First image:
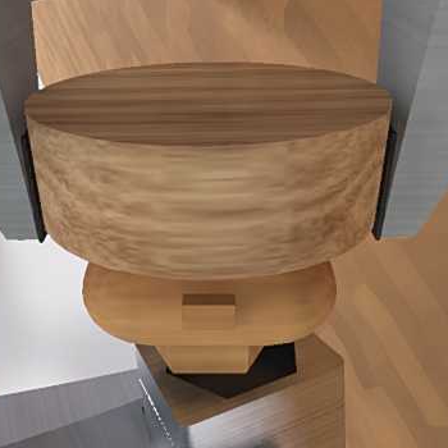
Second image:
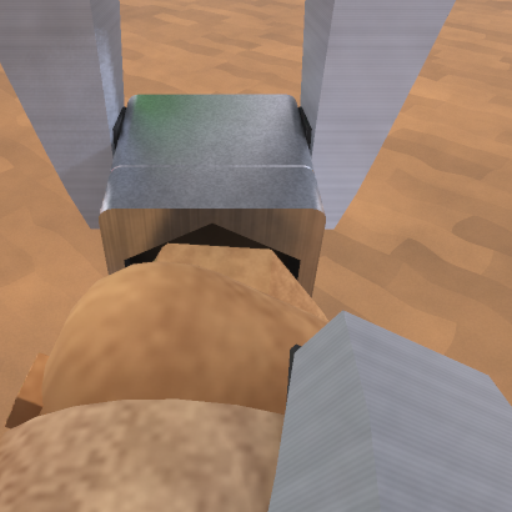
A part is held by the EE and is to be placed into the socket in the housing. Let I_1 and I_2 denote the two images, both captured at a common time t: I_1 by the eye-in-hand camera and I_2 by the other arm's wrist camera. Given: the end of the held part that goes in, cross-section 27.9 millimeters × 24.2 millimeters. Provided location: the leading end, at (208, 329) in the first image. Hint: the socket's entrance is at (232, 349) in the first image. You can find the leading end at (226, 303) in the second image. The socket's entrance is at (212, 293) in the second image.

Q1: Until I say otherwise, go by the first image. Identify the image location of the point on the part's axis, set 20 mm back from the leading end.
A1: (208, 246)

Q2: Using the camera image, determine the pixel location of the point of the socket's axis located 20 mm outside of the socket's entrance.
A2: (223, 261)

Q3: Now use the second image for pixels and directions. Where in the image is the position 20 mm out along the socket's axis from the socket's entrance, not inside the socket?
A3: (212, 424)

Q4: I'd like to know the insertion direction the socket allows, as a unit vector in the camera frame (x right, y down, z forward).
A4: [0.00, -0.62, 0.79]

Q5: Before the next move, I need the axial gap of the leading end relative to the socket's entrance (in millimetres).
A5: 5.0 mm

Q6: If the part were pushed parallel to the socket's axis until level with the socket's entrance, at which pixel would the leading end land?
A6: (225, 276)

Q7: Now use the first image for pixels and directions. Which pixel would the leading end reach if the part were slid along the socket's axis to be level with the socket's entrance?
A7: (211, 350)

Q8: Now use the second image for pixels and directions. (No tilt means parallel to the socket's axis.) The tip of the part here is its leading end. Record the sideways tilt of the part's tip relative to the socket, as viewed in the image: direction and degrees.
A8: Right, 10°

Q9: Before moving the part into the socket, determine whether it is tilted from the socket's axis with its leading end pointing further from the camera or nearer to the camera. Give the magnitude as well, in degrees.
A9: 0°

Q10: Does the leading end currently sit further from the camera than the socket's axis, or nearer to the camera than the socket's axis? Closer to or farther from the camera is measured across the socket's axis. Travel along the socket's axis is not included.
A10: Nearer

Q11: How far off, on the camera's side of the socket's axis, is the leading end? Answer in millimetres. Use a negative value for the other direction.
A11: 3.8
